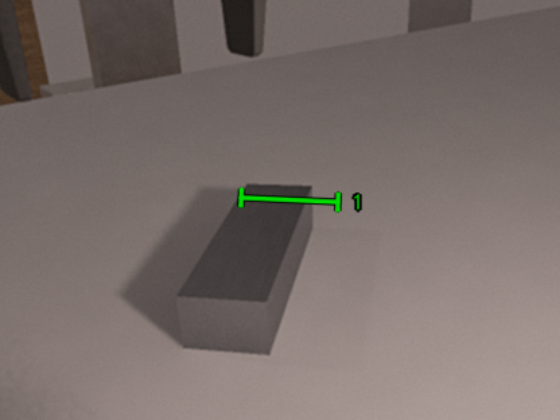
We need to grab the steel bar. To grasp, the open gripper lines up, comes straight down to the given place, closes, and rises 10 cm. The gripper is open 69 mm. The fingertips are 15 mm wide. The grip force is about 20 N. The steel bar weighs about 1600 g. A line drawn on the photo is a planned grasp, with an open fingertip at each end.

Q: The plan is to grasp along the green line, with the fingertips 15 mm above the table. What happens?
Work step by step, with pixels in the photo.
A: Open fingertips: (241, 197) and (337, 202)
Way in: clear.
Between the pads: nothing. They close 4 mm to the side of it.
Answer: The fingers miss it, and close on air.
